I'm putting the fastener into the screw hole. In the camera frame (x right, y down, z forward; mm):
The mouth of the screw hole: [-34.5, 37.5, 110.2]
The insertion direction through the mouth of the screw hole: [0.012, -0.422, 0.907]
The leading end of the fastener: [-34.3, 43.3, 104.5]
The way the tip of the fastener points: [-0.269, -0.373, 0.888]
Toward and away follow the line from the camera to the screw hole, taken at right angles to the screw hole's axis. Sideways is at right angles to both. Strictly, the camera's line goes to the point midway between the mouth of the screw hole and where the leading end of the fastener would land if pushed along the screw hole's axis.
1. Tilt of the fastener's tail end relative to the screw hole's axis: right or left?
right
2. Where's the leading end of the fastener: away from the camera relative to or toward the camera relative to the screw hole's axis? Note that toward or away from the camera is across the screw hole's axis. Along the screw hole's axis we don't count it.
away
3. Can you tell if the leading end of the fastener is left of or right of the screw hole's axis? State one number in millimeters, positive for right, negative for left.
1.4
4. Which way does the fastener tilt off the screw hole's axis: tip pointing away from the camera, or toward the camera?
away
